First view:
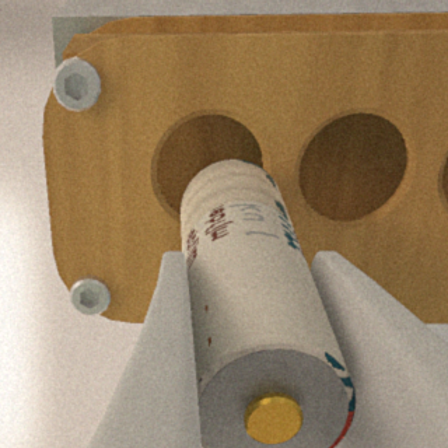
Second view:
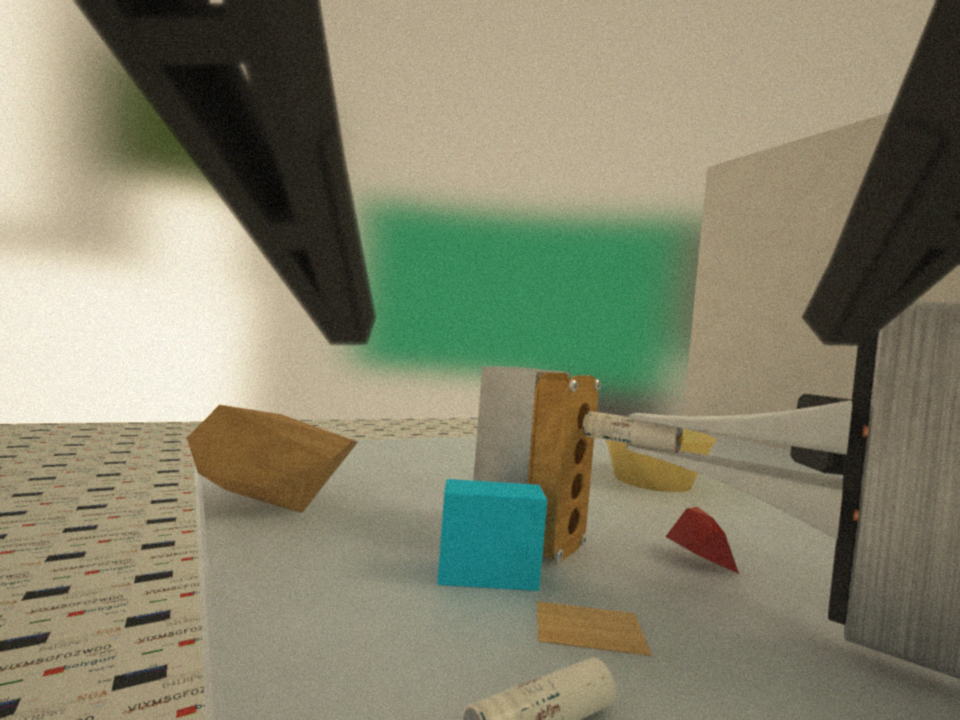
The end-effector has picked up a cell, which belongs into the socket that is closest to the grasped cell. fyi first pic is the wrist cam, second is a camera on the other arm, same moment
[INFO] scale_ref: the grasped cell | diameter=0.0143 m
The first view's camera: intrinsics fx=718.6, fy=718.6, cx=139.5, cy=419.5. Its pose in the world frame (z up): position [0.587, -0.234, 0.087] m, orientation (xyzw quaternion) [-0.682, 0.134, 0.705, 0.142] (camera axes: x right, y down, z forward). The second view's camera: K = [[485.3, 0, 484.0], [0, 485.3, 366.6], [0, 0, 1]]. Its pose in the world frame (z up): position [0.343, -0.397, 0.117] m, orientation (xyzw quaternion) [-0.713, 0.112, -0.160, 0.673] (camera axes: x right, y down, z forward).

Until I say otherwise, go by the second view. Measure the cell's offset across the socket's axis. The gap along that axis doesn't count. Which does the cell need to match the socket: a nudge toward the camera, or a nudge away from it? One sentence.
It needs a nudge away from the camera.
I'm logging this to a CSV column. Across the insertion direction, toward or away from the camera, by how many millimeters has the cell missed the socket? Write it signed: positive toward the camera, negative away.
3.5
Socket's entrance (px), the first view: [210, 172]
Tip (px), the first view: [230, 209]
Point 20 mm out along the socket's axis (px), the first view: [218, 223]
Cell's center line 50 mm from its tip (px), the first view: [272, 414]
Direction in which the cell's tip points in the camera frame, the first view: [0.03, -0.59, 0.81]
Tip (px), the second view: [587, 423]
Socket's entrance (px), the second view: [584, 416]
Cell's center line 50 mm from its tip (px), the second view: [679, 439]
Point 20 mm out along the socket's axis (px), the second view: [617, 422]
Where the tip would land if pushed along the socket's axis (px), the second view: [580, 422]
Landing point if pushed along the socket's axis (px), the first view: [228, 199]
